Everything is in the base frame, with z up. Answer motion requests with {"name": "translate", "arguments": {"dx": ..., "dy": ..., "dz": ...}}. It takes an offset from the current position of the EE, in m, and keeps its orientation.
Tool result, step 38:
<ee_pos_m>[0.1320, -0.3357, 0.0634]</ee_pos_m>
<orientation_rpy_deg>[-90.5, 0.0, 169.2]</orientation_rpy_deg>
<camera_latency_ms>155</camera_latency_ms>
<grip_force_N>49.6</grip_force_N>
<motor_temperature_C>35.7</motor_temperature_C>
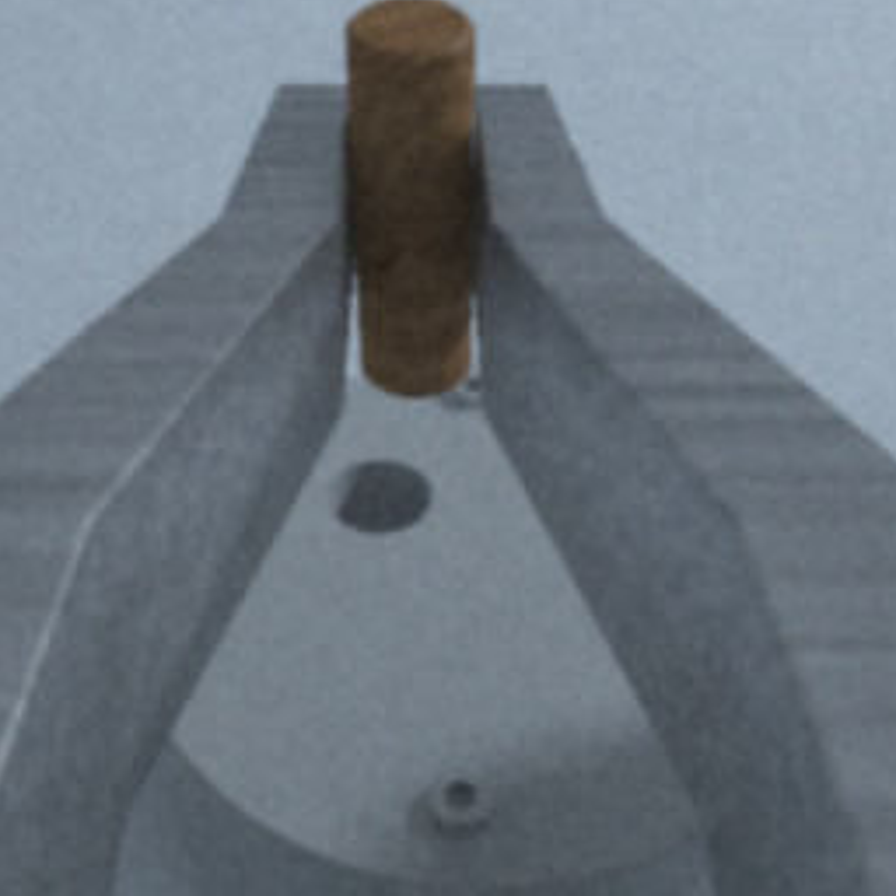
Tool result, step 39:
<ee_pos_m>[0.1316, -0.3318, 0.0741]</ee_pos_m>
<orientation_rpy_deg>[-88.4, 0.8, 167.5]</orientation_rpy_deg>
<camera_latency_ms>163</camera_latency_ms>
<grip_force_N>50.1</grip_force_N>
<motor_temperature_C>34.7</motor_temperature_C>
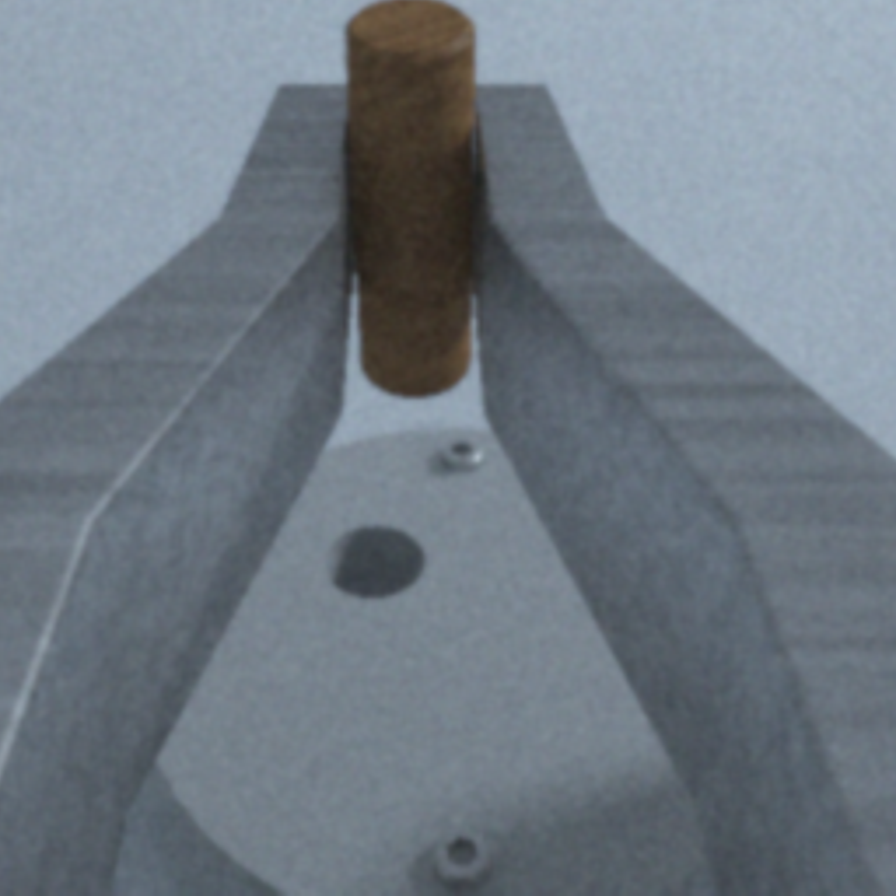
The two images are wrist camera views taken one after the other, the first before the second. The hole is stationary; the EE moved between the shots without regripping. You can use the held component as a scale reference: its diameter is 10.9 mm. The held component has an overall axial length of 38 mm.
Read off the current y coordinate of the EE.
-0.3318 m
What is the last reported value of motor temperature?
34.7 C
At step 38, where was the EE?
[0.1320, -0.3357, 0.0634]
